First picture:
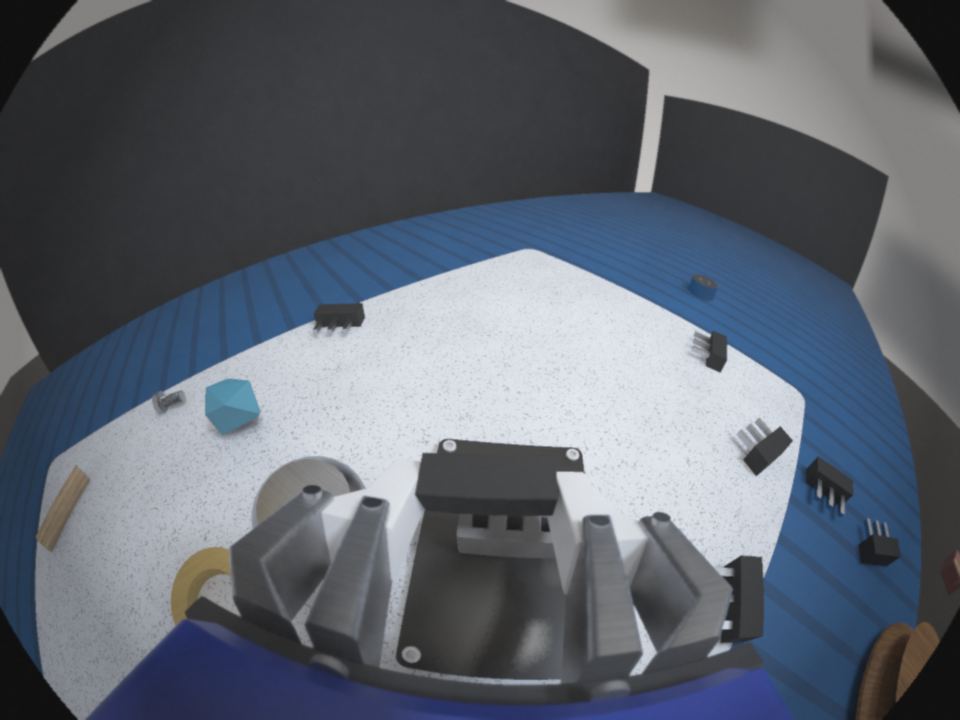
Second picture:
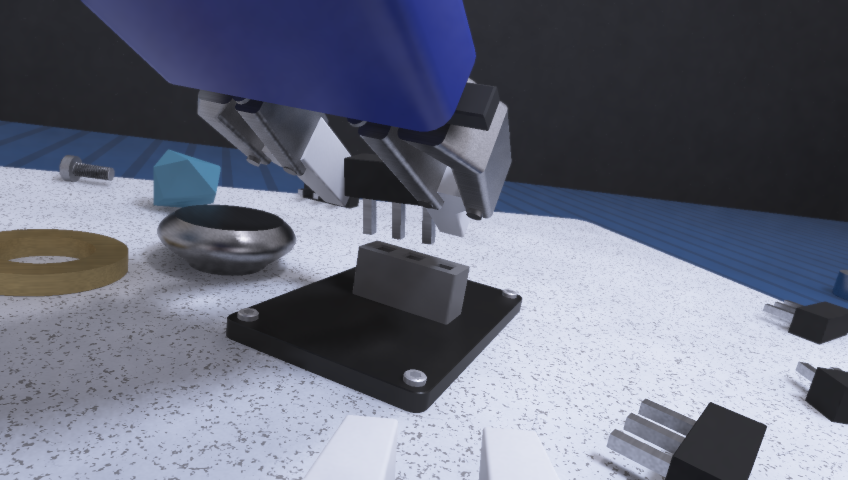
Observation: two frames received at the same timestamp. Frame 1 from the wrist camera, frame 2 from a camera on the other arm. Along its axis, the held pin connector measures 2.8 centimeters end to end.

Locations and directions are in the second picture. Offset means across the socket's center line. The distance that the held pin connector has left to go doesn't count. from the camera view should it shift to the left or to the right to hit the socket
to the right

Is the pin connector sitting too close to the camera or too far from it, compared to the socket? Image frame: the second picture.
Too far

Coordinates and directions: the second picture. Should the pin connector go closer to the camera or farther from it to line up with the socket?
Closer

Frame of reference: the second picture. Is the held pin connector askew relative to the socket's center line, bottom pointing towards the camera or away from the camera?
away

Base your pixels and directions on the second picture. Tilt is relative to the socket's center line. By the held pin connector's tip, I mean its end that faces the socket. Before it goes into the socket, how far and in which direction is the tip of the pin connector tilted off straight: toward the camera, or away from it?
4° away from the camera

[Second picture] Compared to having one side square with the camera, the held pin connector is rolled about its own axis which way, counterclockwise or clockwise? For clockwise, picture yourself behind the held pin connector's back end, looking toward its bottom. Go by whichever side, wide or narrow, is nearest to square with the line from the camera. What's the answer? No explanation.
clockwise
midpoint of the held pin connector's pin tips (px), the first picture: [492, 510]
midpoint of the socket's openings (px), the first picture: [515, 522]
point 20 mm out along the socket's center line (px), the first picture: [522, 496]
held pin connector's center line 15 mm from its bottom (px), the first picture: [489, 494]
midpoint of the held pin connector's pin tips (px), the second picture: [398, 237]
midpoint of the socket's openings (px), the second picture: [414, 256]
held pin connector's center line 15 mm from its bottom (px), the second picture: [398, 197]
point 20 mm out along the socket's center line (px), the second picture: [423, 202]
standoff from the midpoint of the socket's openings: 5 mm
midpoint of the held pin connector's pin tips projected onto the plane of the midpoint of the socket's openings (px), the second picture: [396, 250]
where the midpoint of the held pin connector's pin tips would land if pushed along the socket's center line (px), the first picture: [492, 516]

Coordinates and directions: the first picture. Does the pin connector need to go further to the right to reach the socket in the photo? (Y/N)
Y

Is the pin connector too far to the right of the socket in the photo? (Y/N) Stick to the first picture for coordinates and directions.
N
